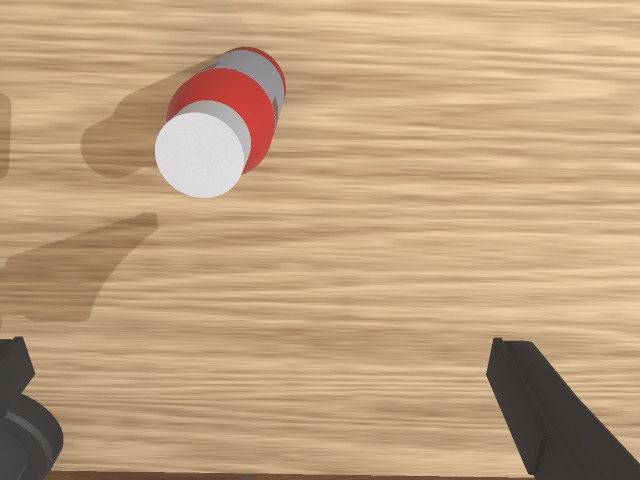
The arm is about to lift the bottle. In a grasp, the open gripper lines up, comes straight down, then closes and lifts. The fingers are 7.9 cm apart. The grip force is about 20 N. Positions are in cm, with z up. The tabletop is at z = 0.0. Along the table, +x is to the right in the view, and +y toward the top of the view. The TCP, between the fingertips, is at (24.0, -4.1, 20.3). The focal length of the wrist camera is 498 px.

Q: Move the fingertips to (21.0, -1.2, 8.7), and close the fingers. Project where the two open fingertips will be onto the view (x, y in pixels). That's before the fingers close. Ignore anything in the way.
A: (93, 70) and (318, 71)

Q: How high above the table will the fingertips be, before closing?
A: 8.7 cm

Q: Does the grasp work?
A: No.

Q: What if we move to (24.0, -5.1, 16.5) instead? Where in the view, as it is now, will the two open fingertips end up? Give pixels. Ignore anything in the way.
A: (119, 283) and (437, 284)

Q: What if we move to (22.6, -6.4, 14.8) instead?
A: (102, 291) and (374, 291)
